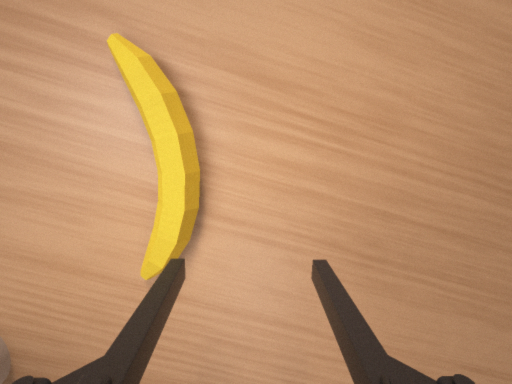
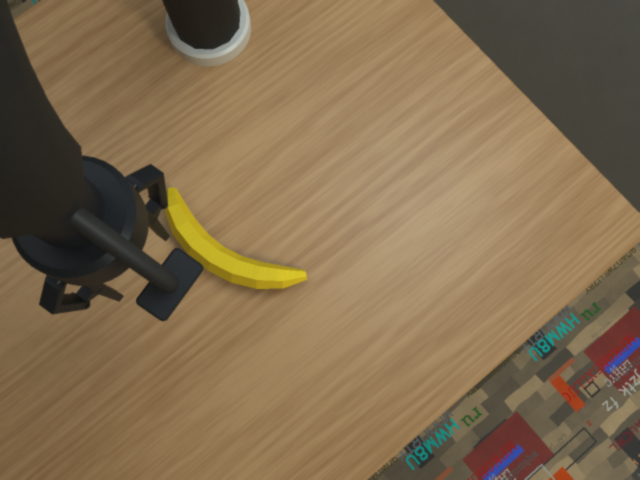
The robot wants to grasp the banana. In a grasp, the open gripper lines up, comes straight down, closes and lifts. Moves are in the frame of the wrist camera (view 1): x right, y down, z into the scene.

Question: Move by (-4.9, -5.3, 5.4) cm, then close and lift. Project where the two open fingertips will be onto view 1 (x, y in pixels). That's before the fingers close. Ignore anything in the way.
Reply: (135, 166) and (223, 168)

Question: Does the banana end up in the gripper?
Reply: Yes.

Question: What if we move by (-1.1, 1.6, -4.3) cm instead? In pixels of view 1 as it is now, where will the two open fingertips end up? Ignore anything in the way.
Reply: (108, 362) and (306, 361)

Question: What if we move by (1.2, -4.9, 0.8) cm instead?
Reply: (212, 165) and (331, 167)

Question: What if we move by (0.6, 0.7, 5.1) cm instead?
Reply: (215, 256) and (304, 257)

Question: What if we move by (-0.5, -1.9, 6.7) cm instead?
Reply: (204, 215) and (285, 215)

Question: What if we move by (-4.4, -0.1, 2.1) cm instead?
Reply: (116, 255) and (225, 255)

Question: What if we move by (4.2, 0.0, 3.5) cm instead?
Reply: (269, 251) and (367, 251)

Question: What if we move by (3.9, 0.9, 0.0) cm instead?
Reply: (268, 288) and (393, 288)

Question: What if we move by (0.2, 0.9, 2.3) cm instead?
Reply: (199, 272) and (306, 273)
